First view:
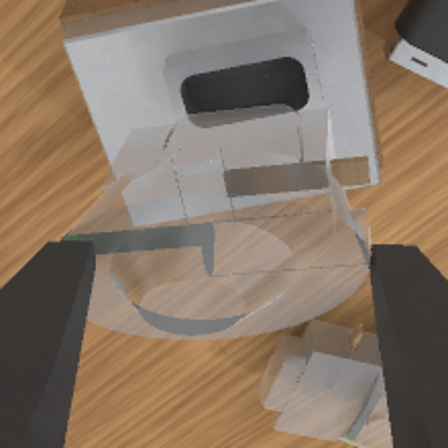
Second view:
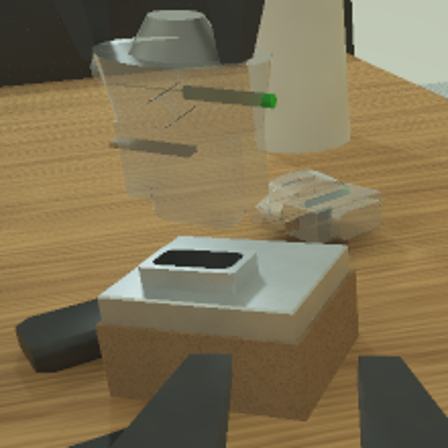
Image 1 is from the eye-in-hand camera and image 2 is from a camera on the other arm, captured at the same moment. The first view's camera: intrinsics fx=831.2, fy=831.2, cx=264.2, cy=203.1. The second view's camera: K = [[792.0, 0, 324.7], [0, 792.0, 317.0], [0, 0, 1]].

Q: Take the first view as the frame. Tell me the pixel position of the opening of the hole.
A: (245, 93)
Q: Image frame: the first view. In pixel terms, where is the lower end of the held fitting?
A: (238, 137)
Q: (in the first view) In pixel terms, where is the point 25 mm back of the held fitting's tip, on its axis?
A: (224, 190)
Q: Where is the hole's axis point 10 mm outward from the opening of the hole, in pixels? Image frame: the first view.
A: (244, 114)
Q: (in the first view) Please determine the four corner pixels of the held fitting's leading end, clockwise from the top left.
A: (172, 116), (295, 102), (304, 157), (185, 169)
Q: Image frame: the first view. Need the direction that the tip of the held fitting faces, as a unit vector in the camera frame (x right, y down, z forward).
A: [0.09, -0.50, 0.86]
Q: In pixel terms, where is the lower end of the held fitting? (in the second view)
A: (200, 214)
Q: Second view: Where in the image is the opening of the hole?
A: (197, 258)
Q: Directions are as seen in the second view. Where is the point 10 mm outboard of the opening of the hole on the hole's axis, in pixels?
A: (193, 230)
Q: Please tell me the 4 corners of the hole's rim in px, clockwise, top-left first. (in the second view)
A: (147, 264), (168, 248), (247, 253), (229, 269)
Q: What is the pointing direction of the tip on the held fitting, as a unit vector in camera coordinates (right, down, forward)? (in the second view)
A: [0.03, 0.82, 0.56]
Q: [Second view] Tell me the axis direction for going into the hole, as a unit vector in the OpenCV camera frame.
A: [0.07, 0.90, 0.44]
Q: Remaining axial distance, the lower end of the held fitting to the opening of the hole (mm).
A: 14.8 mm
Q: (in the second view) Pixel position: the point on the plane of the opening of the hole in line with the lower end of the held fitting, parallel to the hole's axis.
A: (206, 256)
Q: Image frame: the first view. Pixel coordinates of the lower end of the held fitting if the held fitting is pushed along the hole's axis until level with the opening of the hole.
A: (239, 104)
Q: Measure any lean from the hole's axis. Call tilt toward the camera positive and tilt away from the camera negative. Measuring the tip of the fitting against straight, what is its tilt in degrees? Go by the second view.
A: -9°
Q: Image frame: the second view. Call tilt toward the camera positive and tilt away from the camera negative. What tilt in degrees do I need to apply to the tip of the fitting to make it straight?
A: +9°
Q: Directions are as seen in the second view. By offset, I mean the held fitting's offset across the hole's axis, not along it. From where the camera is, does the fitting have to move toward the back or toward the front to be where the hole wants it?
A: front
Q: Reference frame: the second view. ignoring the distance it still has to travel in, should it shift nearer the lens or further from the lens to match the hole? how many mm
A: nearer the lens, 1.4 mm
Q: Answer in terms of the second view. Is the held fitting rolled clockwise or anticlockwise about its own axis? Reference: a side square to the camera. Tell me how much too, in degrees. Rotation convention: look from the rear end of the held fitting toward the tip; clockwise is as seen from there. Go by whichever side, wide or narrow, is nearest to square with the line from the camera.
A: clockwise, 31 deg
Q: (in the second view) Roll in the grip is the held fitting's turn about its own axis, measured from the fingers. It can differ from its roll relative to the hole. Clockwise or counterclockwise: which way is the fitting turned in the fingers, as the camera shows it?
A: counterclockwise
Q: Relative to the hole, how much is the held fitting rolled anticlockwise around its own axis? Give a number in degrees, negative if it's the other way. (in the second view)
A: -2
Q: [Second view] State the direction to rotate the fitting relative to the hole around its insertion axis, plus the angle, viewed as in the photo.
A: counterclockwise, 2°
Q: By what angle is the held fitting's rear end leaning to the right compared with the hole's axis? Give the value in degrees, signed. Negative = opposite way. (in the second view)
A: 1
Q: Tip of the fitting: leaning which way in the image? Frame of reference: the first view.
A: Right
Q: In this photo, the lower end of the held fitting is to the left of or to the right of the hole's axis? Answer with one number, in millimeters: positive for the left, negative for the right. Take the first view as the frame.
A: 1.3
